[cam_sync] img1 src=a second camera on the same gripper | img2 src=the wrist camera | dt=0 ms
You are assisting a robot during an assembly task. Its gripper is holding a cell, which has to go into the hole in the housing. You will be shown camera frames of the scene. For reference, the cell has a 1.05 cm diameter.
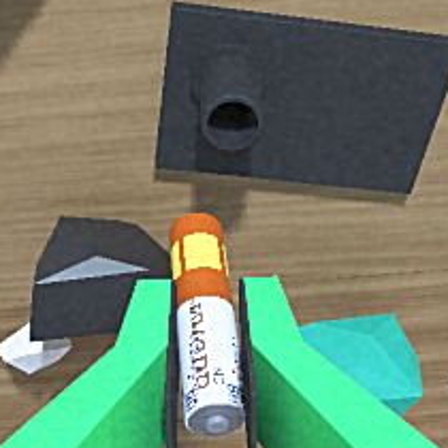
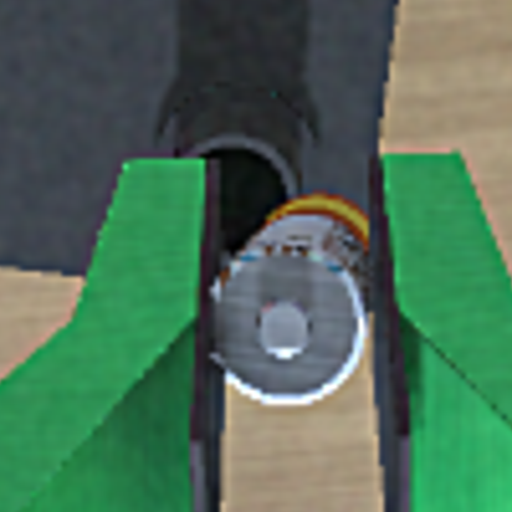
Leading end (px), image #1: [195, 230]
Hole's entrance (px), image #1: [232, 124]
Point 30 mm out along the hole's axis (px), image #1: [238, 202]
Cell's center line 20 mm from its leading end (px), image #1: [204, 308]
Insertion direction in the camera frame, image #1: [-0.02, -0.67, 0.74]
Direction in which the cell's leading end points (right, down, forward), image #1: [-0.09, -0.75, 0.66]
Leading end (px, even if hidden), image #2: [320, 252]
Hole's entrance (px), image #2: [232, 200]
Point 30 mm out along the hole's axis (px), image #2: [223, 266]
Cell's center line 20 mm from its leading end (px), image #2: [306, 280]
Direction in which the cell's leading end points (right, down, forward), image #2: [0.05, -0.07, 1.00]
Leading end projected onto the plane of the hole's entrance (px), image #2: [314, 175]
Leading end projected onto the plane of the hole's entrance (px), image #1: [194, 134]
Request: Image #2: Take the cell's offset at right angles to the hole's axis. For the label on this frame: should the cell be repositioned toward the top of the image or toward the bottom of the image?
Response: Bottom
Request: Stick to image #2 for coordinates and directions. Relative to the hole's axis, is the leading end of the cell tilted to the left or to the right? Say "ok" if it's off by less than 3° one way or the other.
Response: Right
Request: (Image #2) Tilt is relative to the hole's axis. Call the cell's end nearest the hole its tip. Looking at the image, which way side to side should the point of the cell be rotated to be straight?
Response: Left
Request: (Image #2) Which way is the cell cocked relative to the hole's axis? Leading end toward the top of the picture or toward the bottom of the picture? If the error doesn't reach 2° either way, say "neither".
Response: Down
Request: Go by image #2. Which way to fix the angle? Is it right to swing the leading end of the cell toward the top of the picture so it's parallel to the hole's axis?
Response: Yes
